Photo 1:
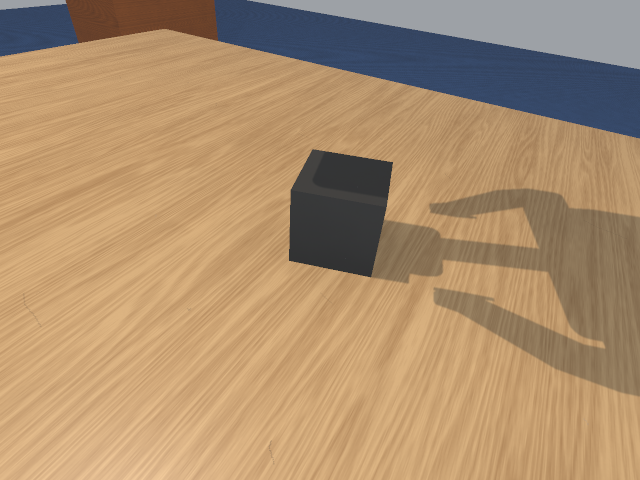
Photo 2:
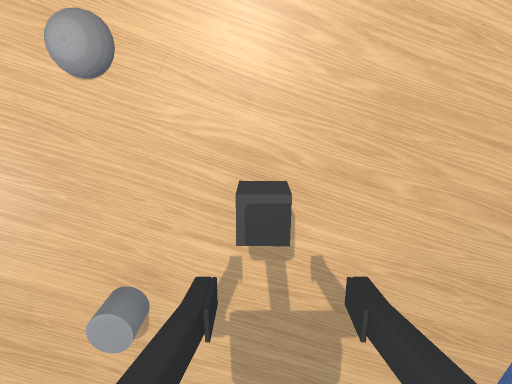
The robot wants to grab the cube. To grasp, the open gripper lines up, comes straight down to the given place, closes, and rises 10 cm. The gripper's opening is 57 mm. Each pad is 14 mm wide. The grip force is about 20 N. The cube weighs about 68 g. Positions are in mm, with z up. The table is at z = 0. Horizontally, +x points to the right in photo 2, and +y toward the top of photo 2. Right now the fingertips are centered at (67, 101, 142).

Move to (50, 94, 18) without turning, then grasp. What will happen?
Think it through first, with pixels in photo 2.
Open fingertips: (216, 212) and (283, 212)
Their height above the table: 18 mm
Way in: a finger hits the cube at (288, 214).
Answer: A finger hits the cube on the way in.

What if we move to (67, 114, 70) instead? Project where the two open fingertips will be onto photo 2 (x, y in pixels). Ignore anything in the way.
(230, 210) and (317, 209)

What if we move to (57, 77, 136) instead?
(200, 325) and (317, 325)

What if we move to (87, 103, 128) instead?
(262, 270) and (379, 270)
